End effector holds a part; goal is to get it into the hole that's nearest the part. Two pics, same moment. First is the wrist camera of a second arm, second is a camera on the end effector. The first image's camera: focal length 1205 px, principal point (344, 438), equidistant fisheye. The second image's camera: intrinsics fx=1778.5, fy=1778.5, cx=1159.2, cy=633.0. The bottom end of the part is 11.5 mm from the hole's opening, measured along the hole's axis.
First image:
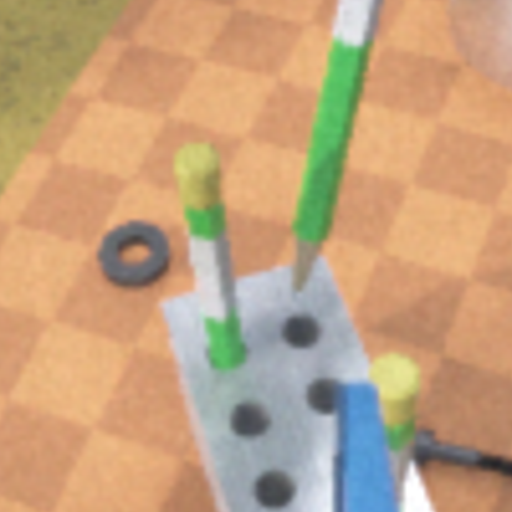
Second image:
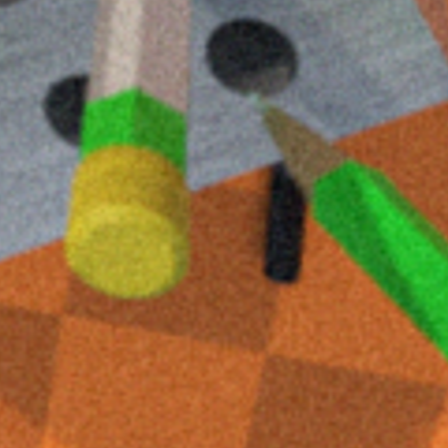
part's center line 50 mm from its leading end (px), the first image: (337, 109)
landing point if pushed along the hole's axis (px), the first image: (296, 331)
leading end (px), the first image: (294, 306)
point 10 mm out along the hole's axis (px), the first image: (300, 309)
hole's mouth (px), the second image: (252, 58)
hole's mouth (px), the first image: (301, 331)
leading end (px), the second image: (249, 93)
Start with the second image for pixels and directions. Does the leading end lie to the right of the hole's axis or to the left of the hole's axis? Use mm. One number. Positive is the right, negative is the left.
-0.3
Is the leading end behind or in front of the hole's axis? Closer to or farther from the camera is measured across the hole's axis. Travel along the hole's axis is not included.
in front
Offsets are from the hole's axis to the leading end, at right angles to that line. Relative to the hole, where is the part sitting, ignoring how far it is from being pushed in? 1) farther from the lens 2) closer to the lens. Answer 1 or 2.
2
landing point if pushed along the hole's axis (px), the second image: (249, 47)
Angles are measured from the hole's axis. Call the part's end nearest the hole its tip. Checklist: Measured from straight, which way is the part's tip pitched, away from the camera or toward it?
The tip is pitched 8° toward the camera.
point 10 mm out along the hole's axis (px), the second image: (253, 98)
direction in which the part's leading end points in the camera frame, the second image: [-0.70, -0.66, 0.29]
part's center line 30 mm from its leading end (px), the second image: (403, 252)
